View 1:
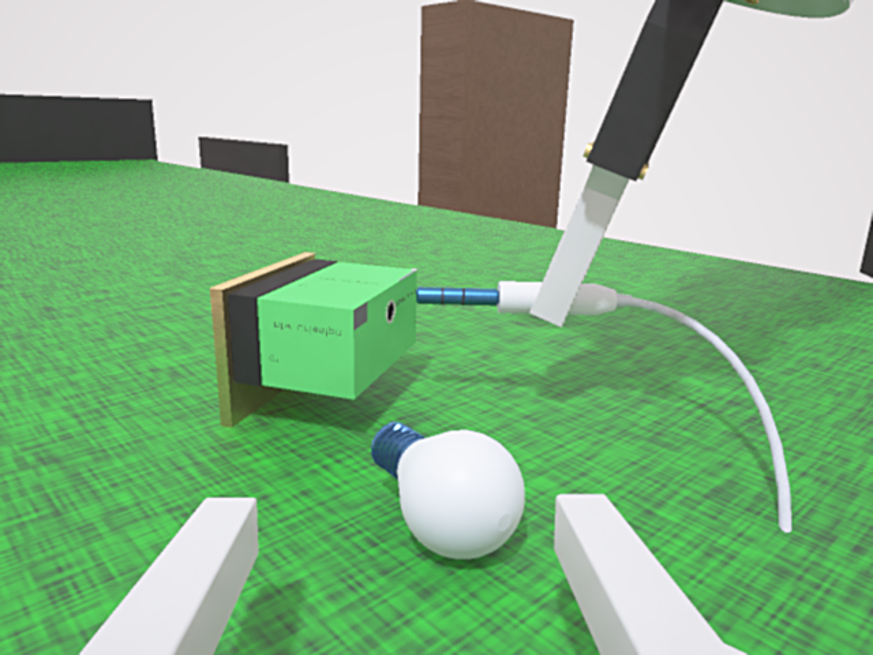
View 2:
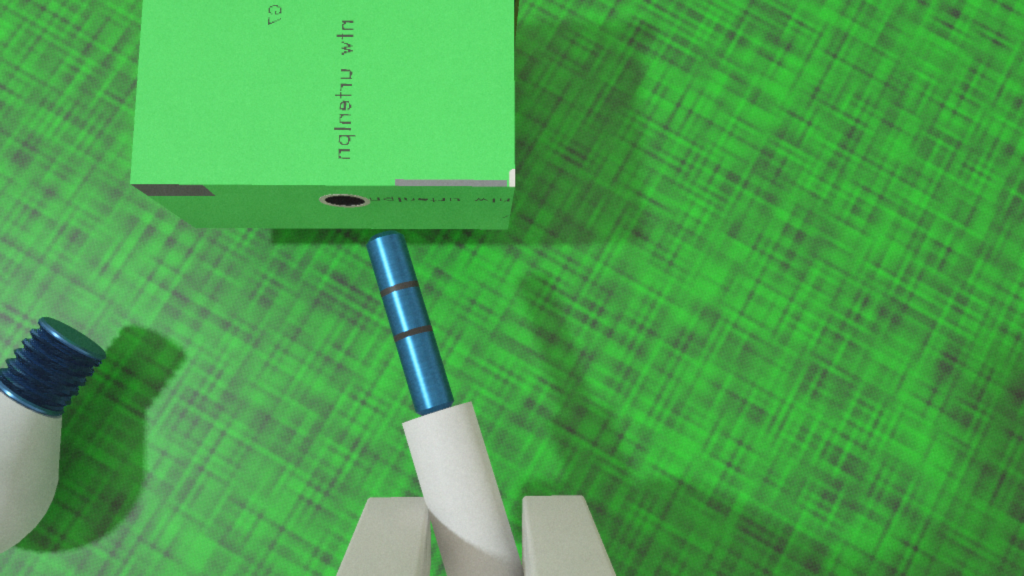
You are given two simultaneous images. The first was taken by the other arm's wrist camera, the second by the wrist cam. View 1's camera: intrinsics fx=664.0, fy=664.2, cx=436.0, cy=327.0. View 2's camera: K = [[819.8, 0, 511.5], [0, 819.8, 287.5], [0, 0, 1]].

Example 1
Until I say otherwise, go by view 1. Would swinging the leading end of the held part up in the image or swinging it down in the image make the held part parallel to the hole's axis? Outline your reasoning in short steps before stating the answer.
Leading end at (416, 295)
50 mm back along its center line: (553, 298)
If it were straight, that would be at (554, 310)
The difference has a component of 12.4 px up in the image
At about 2.84 px/mm, that's 12.4 / 2.84 = 4.4 mm
Its rear end leans asin(4.4 / 50) = 5° that way, so its leading end points down in the image
So: up
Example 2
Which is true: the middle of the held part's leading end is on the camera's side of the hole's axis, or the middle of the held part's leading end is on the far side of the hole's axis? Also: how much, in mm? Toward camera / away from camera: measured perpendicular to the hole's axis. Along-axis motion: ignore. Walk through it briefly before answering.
View 1: leading end at (416, 295), hole at (390, 311)
View 2: leading end at (383, 235), hole at (344, 200)
Let g be the gap along the axis, d the offset away from view 1's camera, and s the offset downward in view 1
s ≈ -6.8 mm
In view 1 it looks 8.5 mm out along the axis: 0.94 g + 0.35 d + 0.01 s = 8.5
In view 2 it looks 6.3 mm across the axis (right is positive): 0.99 d - 0.13 s = 6.3
Solving: g = 7.1 mm, d = 5.5 mm
So: 5.5 mm to the far side
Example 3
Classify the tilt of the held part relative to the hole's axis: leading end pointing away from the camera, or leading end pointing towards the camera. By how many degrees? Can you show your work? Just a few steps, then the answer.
If it were straight, the held part would be seen about 72° from end-on
It's seen about 89° from end-on
Its rear end leans 89 - 72 = 17° away from the camera, so its leading end points towards the camera
So: 17° towards
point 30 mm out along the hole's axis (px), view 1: (471, 321)
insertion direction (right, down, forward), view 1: [-0.95, -0.11, 0.28]
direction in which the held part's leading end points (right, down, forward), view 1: [-1.00, -0.02, -0.01]
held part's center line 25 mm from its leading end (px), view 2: (427, 382)
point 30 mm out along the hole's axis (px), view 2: (340, 377)
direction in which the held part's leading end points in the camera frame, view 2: [-0.30, -0.94, 0.14]
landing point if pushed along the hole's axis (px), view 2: (384, 193)
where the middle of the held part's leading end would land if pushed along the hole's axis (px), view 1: (397, 293)
